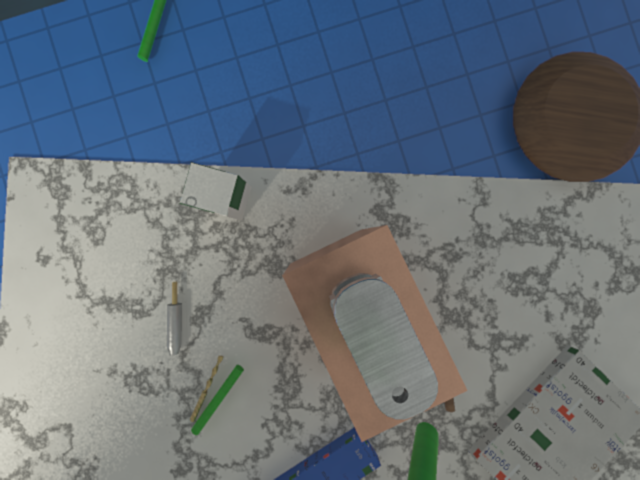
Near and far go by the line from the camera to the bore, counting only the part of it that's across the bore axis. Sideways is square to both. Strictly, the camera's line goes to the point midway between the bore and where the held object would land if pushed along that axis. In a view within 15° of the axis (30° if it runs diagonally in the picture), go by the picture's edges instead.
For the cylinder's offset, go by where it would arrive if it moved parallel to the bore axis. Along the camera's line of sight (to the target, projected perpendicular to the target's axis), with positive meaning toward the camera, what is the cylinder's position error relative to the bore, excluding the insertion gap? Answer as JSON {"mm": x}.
{"mm": 2.7}
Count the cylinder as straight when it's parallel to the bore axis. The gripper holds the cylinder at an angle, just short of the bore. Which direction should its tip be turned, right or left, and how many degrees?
Left, 25 degrees
